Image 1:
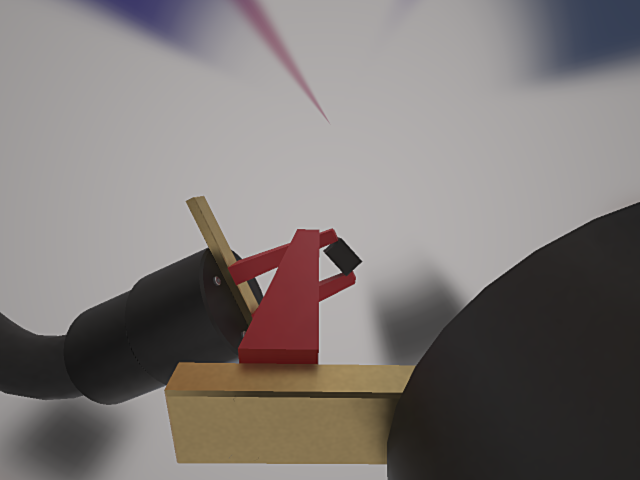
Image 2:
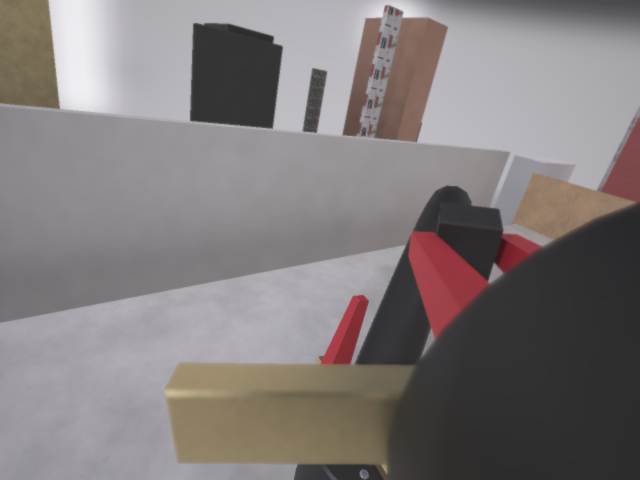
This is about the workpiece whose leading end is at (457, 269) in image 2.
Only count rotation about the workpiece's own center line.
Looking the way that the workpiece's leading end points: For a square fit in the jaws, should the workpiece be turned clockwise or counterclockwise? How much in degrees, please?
18° counterclockwise

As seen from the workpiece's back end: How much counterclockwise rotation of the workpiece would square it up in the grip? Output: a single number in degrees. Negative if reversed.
18

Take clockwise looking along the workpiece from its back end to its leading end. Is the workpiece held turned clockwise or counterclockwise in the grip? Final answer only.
Clockwise

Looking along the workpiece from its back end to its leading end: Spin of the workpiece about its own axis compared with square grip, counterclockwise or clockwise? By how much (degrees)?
18° clockwise

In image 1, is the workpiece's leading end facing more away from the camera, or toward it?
Toward
